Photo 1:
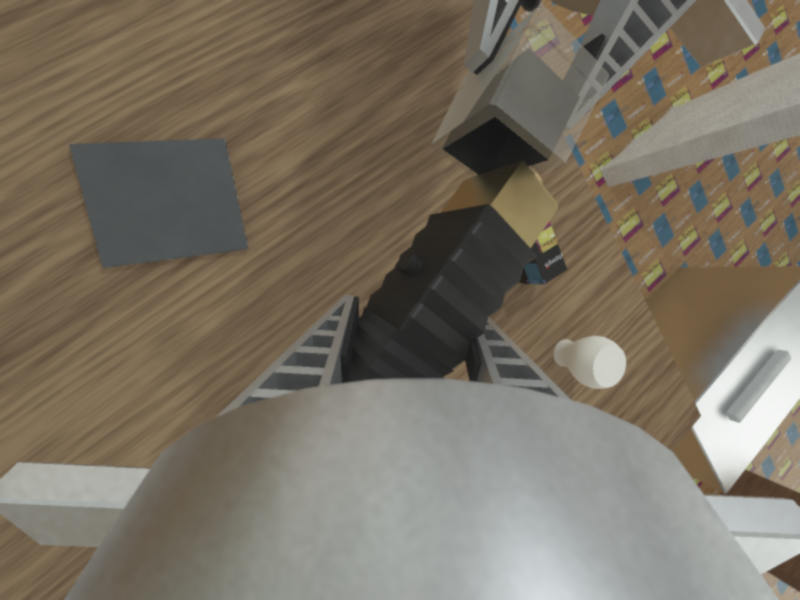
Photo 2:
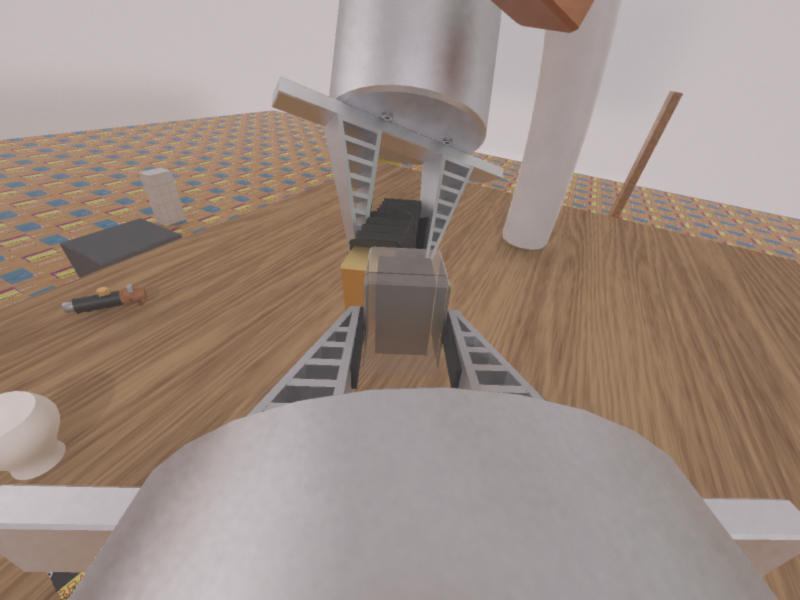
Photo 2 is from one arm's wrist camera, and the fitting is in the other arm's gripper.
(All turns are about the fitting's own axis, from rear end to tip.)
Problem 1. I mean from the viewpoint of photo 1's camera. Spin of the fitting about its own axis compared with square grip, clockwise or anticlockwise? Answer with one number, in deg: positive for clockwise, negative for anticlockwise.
24

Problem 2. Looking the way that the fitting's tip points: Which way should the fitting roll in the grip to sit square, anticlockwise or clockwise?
Anticlockwise

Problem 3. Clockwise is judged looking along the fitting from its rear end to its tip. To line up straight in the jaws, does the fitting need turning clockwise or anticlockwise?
Anticlockwise
